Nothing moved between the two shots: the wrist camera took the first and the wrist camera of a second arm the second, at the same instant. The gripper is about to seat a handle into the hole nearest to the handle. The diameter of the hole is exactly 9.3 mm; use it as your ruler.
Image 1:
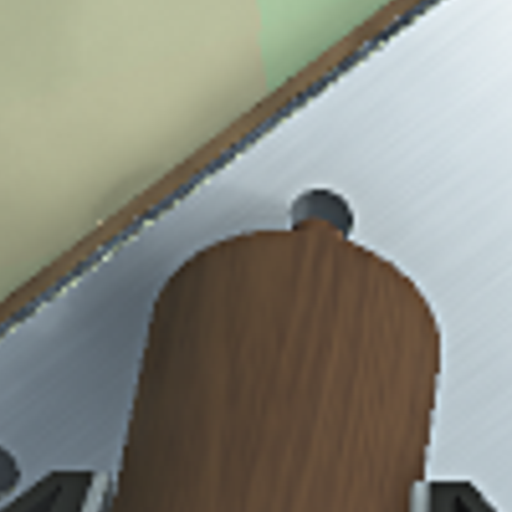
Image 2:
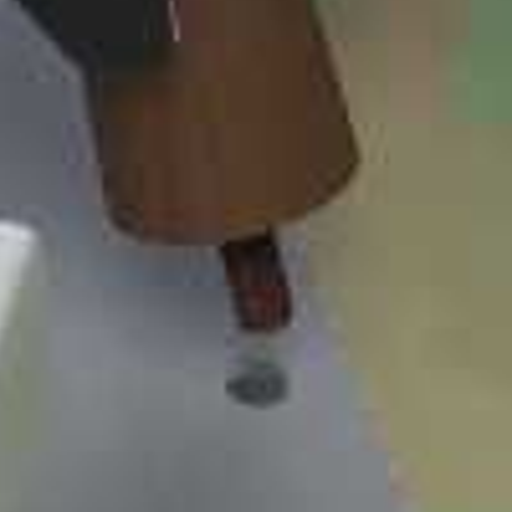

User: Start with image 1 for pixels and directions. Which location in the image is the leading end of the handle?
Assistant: (315, 241)
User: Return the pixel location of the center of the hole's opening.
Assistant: (320, 221)
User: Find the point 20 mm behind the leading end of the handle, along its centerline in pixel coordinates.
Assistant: (298, 338)
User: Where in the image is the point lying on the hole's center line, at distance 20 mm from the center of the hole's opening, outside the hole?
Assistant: (313, 256)
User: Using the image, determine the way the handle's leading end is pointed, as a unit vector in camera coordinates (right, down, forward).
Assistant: [0.00, -0.58, 0.82]
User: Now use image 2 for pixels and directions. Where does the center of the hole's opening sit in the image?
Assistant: (257, 382)
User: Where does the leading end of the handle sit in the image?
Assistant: (267, 319)
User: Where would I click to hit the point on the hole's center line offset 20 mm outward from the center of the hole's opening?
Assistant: (273, 276)
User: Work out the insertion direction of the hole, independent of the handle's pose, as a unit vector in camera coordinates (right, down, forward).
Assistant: [-0.13, 0.79, 0.59]
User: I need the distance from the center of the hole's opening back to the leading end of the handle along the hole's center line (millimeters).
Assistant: 12
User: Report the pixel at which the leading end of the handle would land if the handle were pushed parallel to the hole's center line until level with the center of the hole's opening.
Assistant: (257, 381)
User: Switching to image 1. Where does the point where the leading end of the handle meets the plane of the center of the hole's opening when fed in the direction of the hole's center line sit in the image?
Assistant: (318, 221)
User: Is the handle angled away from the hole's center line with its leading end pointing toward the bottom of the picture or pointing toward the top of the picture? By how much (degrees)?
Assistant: 21° up
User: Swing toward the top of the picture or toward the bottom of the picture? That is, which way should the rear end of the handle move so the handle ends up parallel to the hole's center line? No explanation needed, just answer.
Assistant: up
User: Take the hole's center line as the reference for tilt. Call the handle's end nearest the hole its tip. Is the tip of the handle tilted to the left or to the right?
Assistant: The tip is tilted to the right.
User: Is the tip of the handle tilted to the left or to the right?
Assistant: The tip is tilted to the right.
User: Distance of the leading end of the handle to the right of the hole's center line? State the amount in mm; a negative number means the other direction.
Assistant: 0
